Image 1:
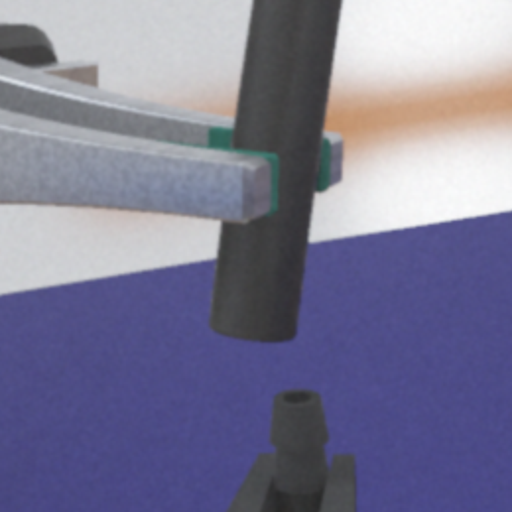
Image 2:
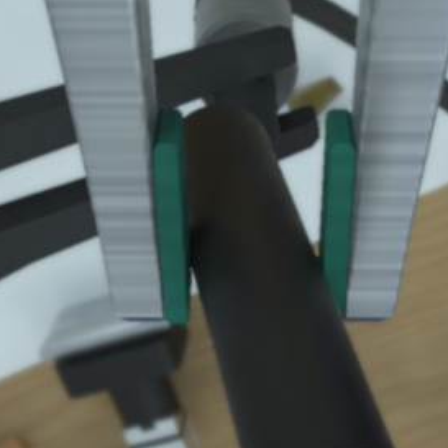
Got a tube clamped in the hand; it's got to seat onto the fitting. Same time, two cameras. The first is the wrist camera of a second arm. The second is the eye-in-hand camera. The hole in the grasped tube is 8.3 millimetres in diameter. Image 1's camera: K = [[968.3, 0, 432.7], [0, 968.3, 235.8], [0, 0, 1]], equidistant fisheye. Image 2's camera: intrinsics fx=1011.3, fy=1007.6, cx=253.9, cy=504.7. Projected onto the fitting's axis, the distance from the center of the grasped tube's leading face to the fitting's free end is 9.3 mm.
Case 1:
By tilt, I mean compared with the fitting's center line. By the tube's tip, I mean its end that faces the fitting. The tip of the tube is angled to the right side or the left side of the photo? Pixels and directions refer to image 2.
It is angled to the left side.

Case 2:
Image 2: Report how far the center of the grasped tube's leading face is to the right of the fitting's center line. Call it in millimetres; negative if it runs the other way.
-3

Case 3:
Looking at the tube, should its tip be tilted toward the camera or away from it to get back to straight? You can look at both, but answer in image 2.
away

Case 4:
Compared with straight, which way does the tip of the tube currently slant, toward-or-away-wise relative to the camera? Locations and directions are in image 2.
Toward the camera

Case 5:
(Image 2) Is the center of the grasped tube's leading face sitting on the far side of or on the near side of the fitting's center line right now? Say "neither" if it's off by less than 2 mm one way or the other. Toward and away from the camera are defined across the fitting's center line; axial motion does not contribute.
Near side

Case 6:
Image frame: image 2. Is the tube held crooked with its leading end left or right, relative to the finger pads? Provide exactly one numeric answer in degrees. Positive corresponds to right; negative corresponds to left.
-11
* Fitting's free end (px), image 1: x=297, y=397
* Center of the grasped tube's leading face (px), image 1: x=252, y=332
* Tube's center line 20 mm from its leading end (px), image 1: x=272, y=172
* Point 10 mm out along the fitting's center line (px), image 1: x=293, y=323
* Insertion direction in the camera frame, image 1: [0.00, 0.98, 0.22]
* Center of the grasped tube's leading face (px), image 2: x=216, y=153
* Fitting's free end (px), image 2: x=247, y=153
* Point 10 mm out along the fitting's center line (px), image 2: x=248, y=194
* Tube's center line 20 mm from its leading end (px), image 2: x=254, y=266
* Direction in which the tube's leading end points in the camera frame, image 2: [-0.19, -0.74, 0.65]
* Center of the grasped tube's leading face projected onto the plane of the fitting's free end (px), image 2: x=217, y=117
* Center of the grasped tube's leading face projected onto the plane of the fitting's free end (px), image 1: x=256, y=401
